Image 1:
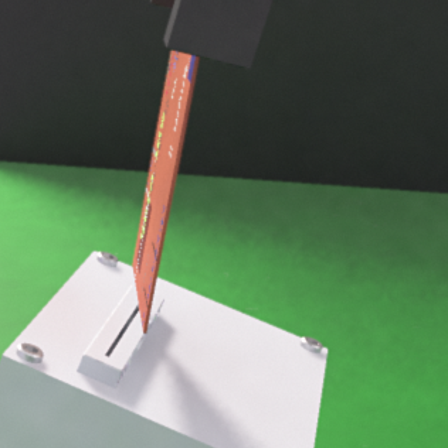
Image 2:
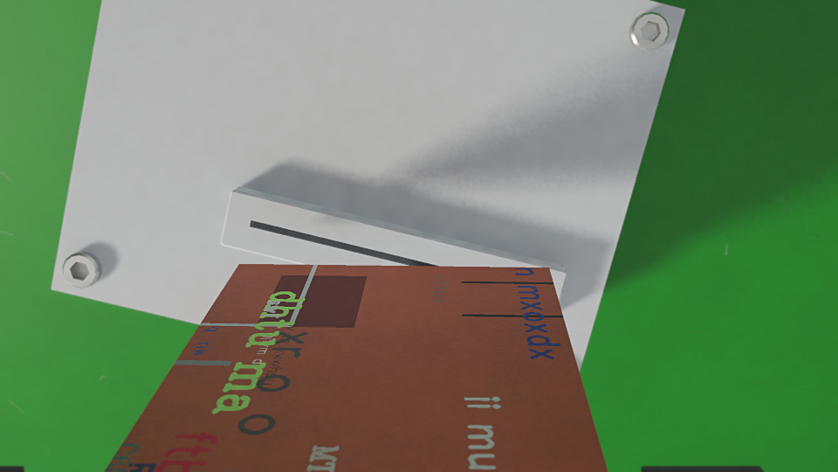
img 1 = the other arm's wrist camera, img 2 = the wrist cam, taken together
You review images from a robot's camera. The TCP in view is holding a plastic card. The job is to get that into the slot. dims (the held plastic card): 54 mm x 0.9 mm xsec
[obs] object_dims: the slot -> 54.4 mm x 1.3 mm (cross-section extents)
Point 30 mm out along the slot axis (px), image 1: (170,222)
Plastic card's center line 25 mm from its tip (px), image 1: (155,206)
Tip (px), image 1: (138,297)
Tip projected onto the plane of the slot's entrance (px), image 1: (127,323)
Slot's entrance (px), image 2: (394,258)
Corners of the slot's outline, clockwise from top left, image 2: (256,221), (531,288), (530,294), (255,228)
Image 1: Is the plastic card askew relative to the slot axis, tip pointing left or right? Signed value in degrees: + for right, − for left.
12
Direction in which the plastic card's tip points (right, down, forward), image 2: [0.04, -0.35, 0.94]
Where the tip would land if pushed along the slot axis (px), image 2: (394,258)
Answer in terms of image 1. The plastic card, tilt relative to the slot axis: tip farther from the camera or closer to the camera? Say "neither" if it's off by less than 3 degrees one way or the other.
neither
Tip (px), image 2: (393,267)
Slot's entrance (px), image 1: (127,323)
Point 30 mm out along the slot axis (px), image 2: (387,298)
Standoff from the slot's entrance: 8.0 mm
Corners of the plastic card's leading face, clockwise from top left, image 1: (132,267), (135,268), (146,331), (142,331)
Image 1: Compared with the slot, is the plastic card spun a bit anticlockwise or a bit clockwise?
anticlockwise
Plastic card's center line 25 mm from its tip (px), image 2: (380,336)
